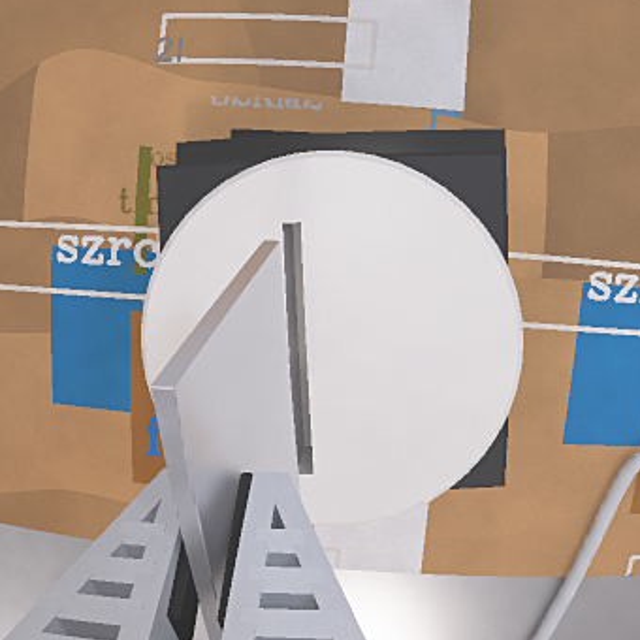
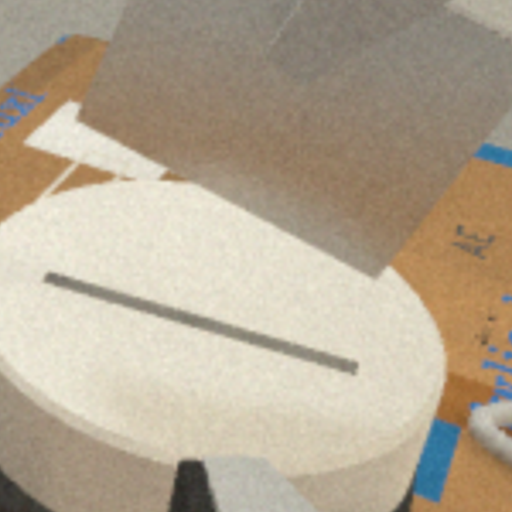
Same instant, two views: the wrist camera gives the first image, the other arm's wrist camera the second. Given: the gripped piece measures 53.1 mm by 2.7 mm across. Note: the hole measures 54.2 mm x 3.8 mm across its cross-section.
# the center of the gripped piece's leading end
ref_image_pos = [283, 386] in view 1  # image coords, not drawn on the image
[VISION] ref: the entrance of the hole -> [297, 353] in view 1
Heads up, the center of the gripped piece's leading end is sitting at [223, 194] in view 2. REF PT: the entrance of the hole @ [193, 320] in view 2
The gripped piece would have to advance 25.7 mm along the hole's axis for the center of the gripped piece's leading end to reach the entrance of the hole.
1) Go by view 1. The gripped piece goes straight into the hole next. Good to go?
Not yet. Tilt the gripped piece's tail end 6° right and 16° up in the image, pivoting on its leading end. Then push it straight in.
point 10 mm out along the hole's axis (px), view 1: [292, 364]
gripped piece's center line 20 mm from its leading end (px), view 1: [254, 454]
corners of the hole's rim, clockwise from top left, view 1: [282, 223], [300, 222], [313, 474], [296, 474]
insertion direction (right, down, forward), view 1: [0.00, -0.15, 0.99]
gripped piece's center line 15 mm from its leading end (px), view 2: [263, 126]
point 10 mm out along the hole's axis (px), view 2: [203, 273]
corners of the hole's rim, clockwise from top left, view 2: [48, 270], [358, 362], [355, 375], [41, 281]
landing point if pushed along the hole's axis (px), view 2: [196, 320]
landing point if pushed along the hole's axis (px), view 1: [299, 355]
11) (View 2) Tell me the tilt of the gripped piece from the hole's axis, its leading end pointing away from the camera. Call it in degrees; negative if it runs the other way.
9
